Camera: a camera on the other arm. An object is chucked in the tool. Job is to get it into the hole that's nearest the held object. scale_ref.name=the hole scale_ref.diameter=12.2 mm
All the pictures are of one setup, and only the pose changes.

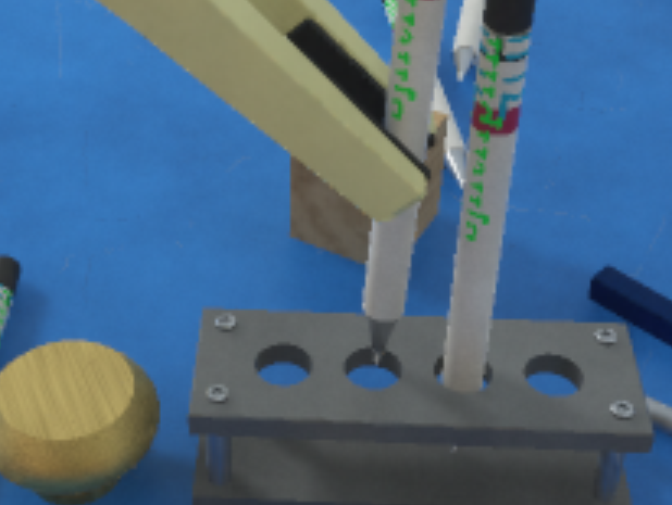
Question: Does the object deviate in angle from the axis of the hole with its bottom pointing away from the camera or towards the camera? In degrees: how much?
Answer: towards, 2 degrees

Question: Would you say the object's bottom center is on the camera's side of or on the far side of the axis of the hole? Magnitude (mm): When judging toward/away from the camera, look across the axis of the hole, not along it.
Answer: far side, 1.5 mm

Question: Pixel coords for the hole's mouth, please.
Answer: [373, 367]

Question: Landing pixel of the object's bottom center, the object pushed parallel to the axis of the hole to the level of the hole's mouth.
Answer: [376, 363]

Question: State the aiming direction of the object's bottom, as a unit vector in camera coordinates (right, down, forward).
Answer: [-0.05, 0.83, 0.56]

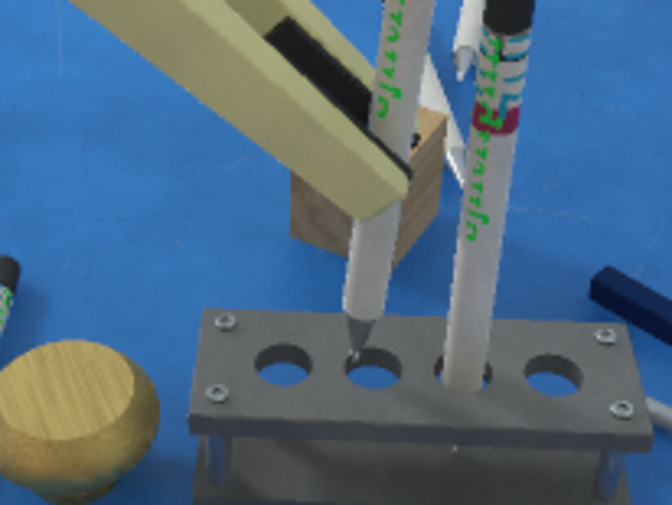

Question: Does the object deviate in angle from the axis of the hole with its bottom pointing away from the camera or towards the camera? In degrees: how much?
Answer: towards, 2 degrees

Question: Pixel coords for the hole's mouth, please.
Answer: [373, 367]

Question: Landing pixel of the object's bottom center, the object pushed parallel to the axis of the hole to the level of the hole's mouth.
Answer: [354, 367]

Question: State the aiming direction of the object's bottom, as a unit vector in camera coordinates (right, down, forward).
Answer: [-0.07, 0.82, 0.57]

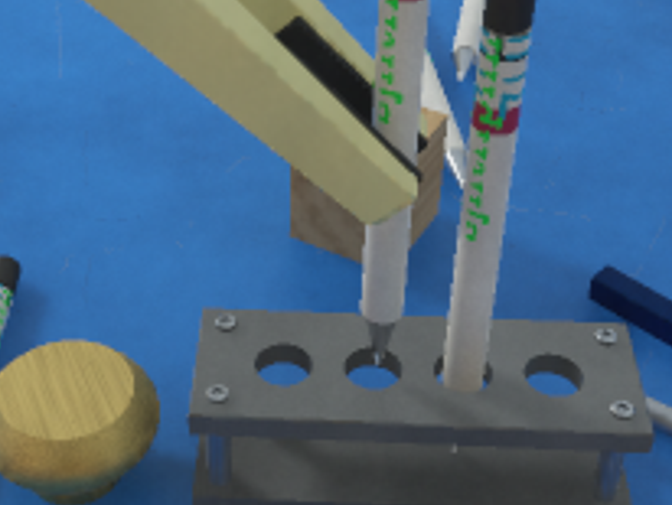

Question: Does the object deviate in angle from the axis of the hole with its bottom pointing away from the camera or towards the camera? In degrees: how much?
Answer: 0 degrees

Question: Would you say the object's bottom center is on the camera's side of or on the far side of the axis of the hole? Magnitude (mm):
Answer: camera's side, 1.2 mm

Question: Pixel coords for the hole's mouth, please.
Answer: [373, 367]

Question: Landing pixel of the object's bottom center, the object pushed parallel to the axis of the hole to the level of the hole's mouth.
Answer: [377, 372]

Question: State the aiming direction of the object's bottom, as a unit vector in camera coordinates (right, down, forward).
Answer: [0.00, 0.81, 0.58]

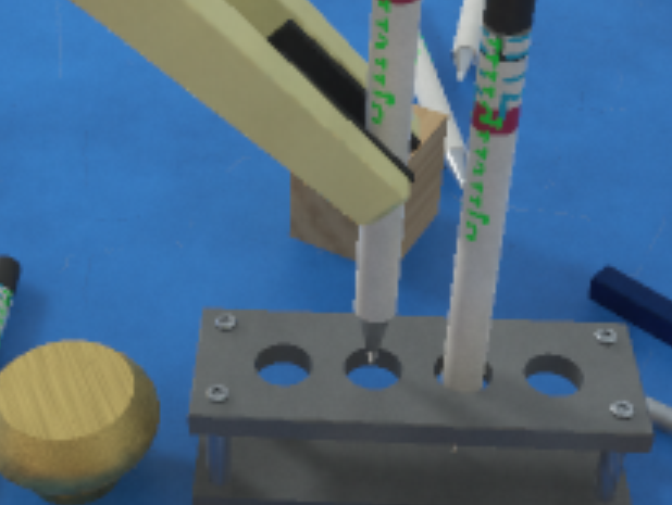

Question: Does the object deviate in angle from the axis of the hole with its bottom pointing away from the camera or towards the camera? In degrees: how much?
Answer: 0 degrees

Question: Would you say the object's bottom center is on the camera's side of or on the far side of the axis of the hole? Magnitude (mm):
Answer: far side, 0.6 mm

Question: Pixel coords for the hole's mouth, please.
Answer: [373, 367]

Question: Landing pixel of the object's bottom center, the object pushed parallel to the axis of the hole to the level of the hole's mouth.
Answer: [371, 365]

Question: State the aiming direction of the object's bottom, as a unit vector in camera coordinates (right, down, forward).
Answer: [0.00, 0.81, 0.58]

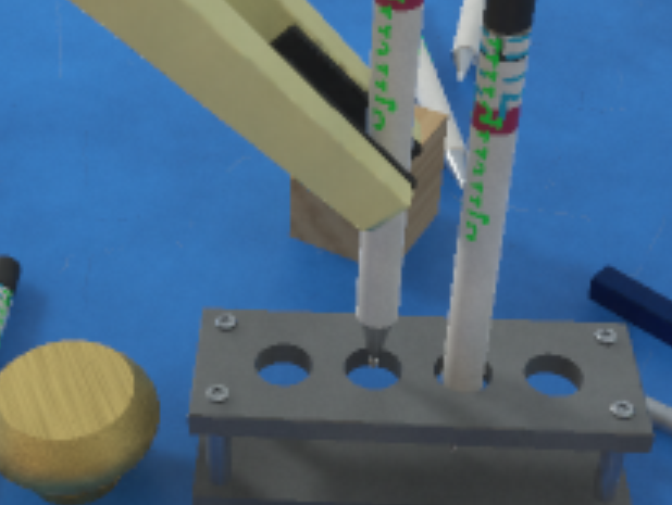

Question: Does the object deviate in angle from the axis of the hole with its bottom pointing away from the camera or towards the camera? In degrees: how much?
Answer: 0 degrees

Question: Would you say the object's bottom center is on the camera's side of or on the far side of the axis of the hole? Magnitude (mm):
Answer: 0.0 mm

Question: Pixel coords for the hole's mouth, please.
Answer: [373, 367]

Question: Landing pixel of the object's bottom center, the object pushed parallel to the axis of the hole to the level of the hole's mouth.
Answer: [373, 367]

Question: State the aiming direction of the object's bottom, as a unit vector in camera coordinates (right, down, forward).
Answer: [0.00, 0.81, 0.58]
